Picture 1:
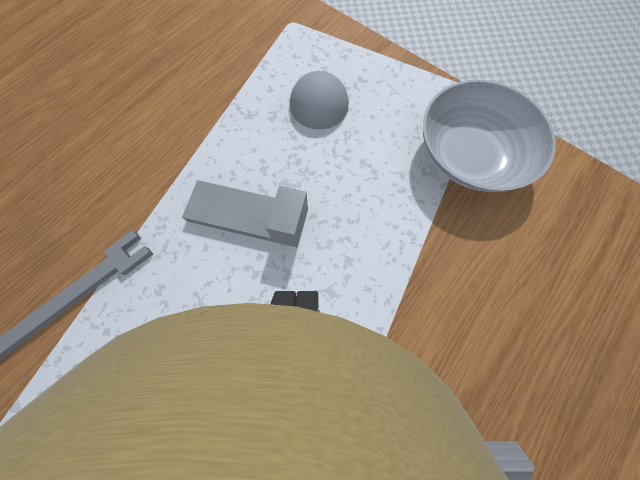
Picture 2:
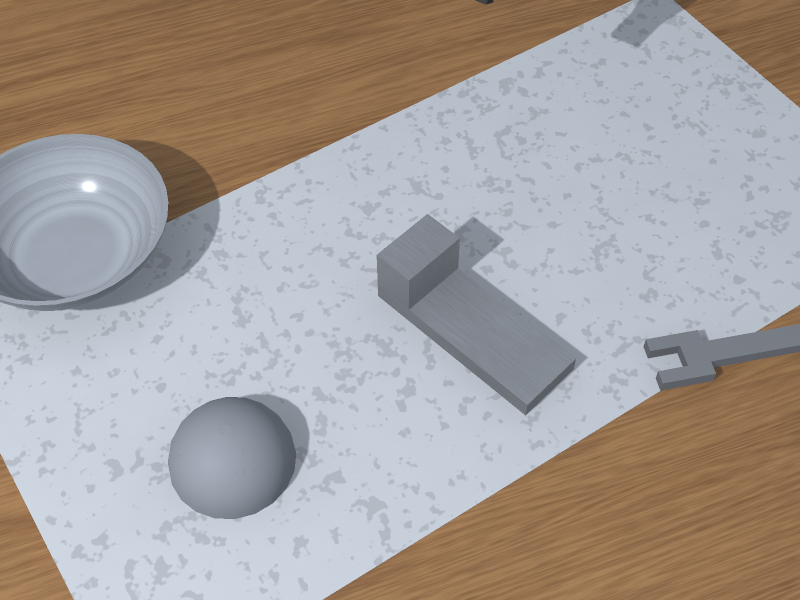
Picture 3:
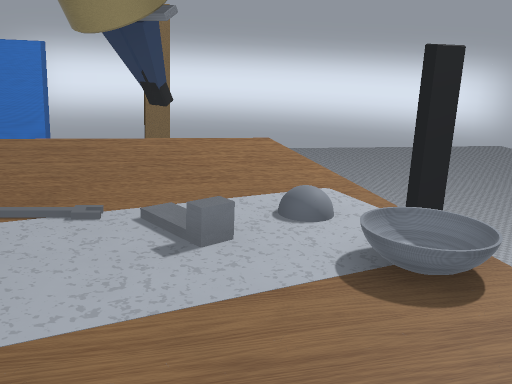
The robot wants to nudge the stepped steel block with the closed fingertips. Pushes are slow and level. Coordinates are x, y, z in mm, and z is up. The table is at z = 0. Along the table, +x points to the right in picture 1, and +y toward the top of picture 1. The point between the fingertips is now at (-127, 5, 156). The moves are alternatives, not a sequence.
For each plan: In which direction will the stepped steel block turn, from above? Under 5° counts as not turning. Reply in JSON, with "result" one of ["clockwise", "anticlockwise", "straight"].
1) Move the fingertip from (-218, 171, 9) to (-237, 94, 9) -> {"result": "anticlockwise"}
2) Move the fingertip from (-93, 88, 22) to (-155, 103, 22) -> {"result": "straight"}
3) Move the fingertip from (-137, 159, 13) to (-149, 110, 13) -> {"result": "clockwise"}
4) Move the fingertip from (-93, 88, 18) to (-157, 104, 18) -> {"result": "straight"}
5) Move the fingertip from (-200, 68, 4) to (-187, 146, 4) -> {"result": "clockwise"}
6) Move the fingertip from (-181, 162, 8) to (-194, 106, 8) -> {"result": "anticlockwise"}
